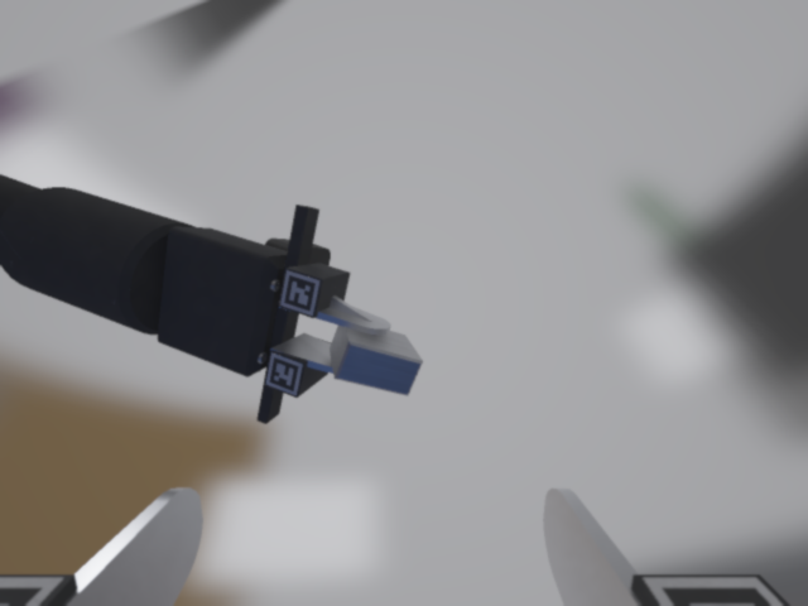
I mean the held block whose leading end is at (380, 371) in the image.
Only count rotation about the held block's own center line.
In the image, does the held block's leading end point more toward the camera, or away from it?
toward
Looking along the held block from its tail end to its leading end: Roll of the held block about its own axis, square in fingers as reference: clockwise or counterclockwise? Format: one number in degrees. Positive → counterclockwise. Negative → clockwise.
7
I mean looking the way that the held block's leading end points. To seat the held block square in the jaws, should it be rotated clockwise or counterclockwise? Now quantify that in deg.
clockwise, 7°
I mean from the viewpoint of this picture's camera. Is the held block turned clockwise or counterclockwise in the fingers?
clockwise
